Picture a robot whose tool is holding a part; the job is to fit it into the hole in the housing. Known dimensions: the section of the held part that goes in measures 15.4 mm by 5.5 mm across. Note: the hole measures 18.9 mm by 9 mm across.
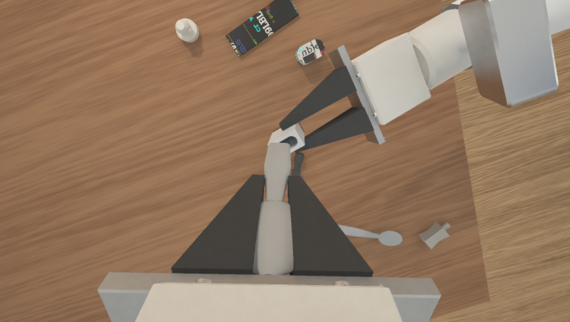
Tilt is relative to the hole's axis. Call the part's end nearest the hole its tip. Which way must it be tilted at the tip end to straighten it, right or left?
right

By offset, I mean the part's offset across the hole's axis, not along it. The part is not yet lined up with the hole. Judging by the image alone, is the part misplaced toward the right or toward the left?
Toward the left

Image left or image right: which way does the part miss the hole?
Image left

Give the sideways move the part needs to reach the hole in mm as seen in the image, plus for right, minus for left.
+4.8 mm

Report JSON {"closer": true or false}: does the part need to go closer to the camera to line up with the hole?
{"closer": false}

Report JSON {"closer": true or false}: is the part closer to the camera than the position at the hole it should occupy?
{"closer": true}

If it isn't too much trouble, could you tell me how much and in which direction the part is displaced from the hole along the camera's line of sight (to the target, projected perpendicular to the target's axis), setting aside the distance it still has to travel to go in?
2.8 mm toward the camera

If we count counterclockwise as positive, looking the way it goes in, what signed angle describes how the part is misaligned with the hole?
-34°

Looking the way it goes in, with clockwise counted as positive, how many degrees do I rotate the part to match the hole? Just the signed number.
-34

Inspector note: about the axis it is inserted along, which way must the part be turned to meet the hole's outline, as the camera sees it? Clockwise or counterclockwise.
counterclockwise
